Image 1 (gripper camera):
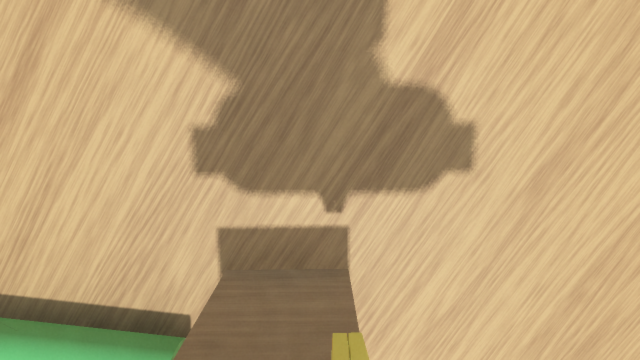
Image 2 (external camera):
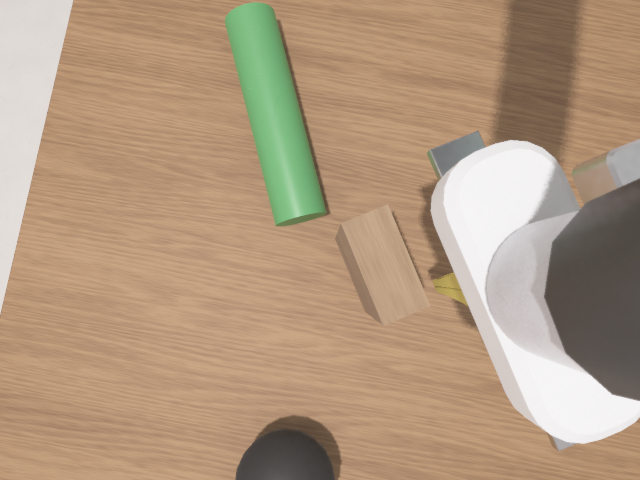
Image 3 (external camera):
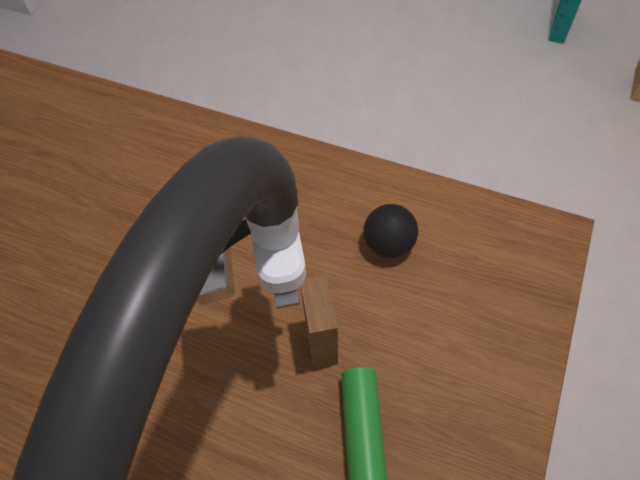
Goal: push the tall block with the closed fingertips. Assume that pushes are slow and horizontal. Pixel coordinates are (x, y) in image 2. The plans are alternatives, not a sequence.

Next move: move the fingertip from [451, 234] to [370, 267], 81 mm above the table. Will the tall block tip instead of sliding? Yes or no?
Yes

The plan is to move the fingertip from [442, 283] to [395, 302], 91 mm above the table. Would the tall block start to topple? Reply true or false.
true
